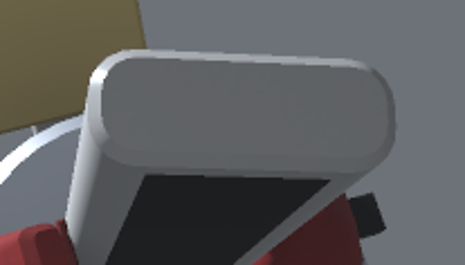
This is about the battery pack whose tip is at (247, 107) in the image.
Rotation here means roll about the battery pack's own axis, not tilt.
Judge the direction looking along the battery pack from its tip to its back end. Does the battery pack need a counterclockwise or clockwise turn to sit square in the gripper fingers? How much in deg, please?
counterclockwise, 17 degrees
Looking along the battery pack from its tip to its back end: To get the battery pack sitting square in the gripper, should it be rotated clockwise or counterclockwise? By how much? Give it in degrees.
counterclockwise, 17 degrees
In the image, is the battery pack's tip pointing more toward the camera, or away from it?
toward
